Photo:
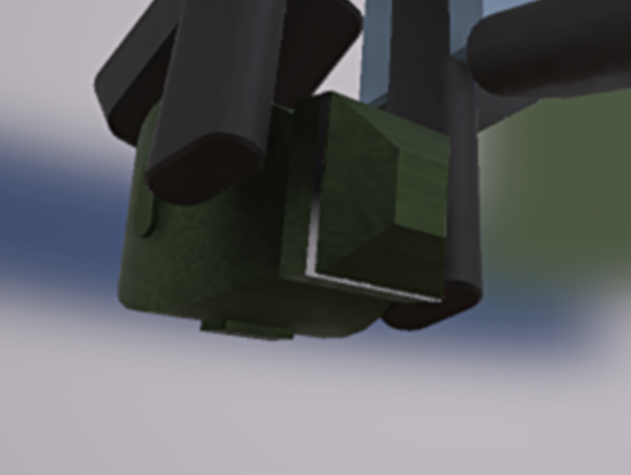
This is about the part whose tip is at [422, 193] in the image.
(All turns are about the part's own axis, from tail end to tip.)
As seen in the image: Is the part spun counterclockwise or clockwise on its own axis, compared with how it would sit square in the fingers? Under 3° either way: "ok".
Counterclockwise
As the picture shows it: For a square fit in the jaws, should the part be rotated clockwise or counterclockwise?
Clockwise
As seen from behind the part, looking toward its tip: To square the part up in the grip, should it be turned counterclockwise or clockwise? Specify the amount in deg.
Counterclockwise, 15°
